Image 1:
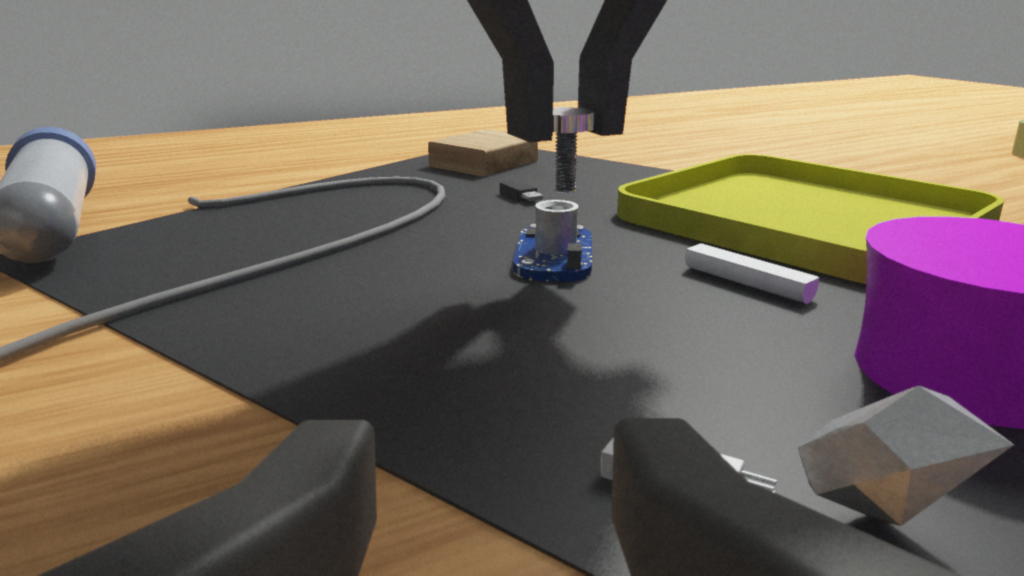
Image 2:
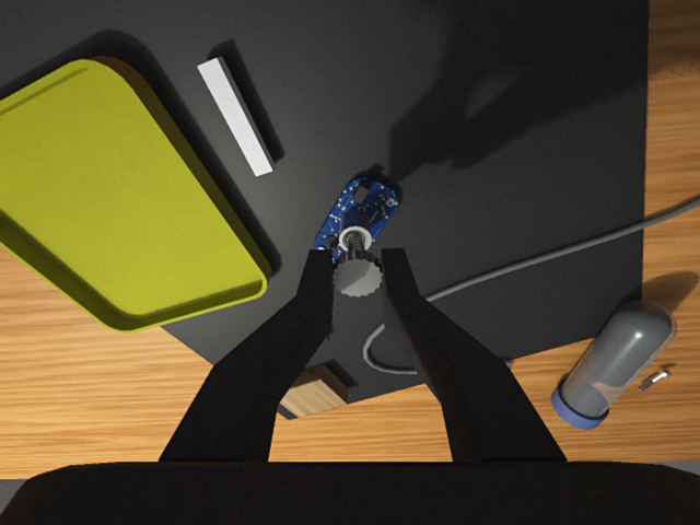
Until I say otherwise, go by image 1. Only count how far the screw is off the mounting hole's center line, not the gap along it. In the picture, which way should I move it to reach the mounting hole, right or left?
left
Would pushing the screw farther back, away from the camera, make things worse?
No
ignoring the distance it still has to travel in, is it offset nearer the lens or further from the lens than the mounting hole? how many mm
nearer the lens, 5.8 mm
